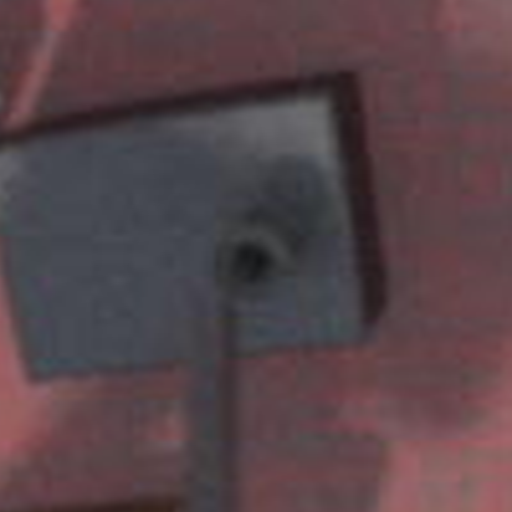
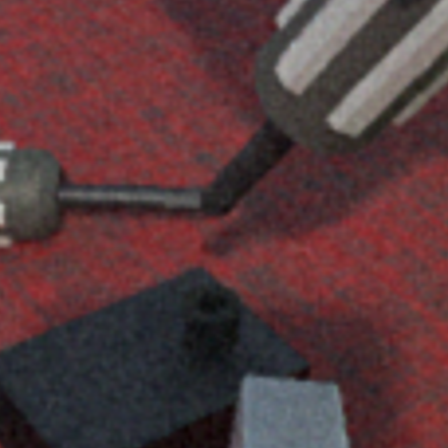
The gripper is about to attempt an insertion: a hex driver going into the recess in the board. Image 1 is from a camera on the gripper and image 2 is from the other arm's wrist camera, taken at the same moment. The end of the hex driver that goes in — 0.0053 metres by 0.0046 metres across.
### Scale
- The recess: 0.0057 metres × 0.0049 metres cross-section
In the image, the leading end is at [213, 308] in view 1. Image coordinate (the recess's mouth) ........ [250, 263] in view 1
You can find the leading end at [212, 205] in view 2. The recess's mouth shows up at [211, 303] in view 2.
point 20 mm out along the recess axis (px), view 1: [205, 318]
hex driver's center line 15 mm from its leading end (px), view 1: [211, 423]
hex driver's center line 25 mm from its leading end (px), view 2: [285, 127]
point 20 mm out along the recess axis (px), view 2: [211, 203]
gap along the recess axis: 19 mm
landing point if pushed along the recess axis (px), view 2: [212, 299]
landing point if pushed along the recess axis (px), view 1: [255, 257]

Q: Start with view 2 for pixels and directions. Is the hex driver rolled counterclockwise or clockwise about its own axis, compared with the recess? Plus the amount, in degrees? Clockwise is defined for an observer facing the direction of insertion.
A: Unclear from this view: probably between 19 degrees clockwise and 9 degrees counterclockwise. A closer look or another angle would help.

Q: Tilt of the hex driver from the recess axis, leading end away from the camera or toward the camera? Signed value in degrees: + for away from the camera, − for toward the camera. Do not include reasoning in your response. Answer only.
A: +26

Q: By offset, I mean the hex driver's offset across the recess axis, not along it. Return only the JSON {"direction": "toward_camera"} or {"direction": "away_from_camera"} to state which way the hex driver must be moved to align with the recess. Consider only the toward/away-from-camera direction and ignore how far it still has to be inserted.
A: {"direction": "toward_camera"}

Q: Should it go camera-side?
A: Yes.

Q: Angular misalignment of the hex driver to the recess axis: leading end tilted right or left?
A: left

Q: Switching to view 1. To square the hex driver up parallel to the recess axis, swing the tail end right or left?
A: left
